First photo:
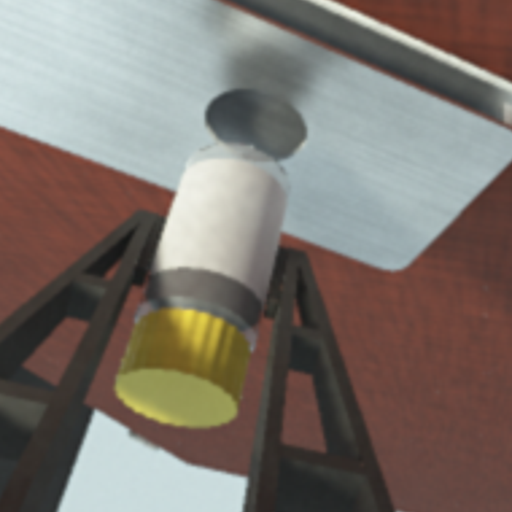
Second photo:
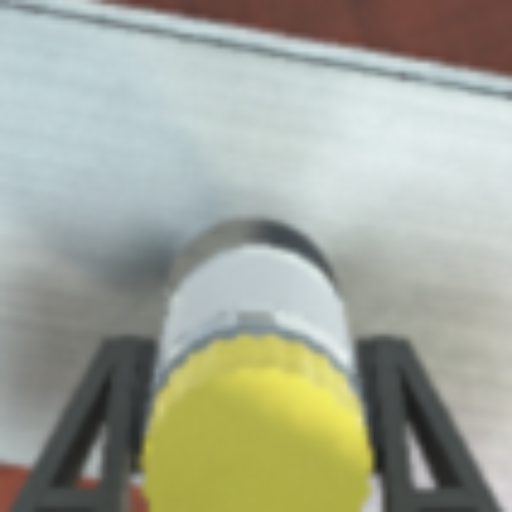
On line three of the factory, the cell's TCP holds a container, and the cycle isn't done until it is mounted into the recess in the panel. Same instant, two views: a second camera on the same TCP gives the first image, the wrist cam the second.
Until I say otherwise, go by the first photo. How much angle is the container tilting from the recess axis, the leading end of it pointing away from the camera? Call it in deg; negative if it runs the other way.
0
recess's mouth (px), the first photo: (255, 127)
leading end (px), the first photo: (240, 173)
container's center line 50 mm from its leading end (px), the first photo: (182, 377)
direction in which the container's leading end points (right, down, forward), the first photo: [0.12, -0.73, 0.67]
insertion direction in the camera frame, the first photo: [0.12, -0.74, 0.67]
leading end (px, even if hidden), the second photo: (255, 329)
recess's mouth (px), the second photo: (251, 302)
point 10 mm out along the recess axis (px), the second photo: (251, 320)
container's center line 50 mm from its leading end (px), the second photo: (256, 462)
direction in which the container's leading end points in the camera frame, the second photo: [0.00, -0.30, 0.95]
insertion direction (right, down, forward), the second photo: [0.00, -0.30, 0.95]
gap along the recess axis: 0.0148 m
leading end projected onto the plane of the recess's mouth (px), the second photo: (255, 302)
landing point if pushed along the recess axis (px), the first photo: (253, 126)
